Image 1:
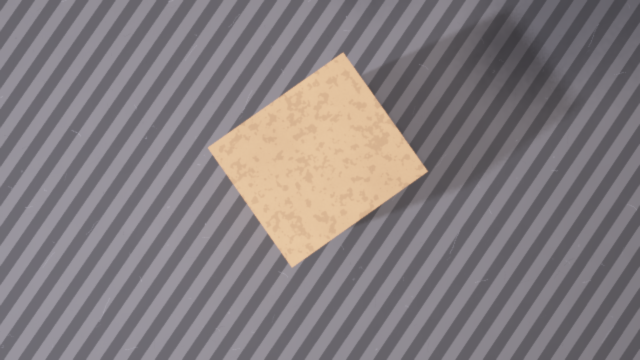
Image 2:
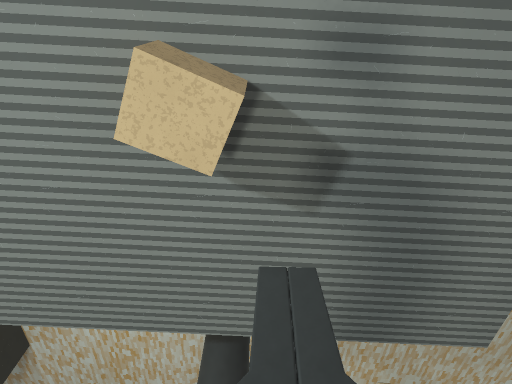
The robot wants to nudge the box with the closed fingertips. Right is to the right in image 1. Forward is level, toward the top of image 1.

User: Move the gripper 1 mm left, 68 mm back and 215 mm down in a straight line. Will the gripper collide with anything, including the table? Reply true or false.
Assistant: true
